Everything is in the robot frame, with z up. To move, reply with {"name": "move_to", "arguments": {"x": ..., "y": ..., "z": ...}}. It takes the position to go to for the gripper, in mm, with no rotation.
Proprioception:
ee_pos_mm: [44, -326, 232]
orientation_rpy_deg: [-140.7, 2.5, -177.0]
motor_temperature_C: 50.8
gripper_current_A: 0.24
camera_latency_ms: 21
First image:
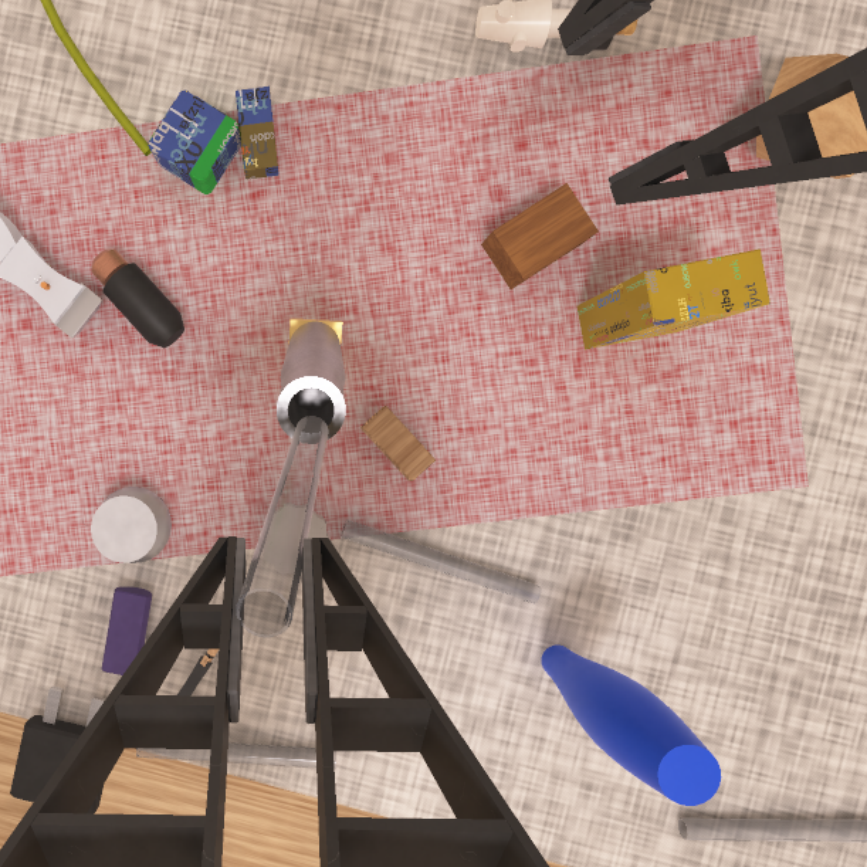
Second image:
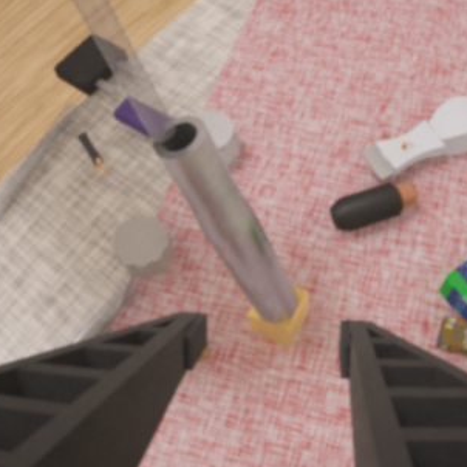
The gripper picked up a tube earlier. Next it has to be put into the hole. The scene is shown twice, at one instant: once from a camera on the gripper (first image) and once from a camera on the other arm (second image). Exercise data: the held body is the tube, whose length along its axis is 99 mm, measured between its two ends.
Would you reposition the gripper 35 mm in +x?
{"name": "move_to", "arguments": {"x": 79, "y": -326, "z": 232}}
